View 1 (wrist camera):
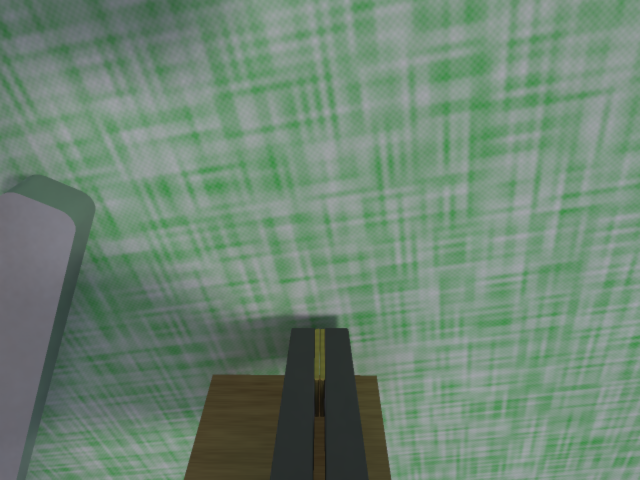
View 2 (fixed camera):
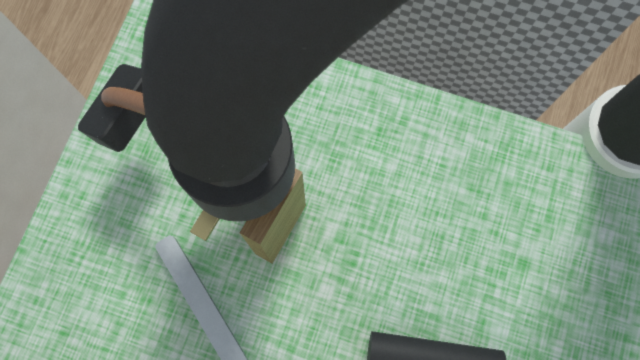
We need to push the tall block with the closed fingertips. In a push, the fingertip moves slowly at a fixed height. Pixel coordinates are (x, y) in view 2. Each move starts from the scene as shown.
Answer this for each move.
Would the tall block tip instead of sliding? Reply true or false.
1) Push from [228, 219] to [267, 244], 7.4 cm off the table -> true
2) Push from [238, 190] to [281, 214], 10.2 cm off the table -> true
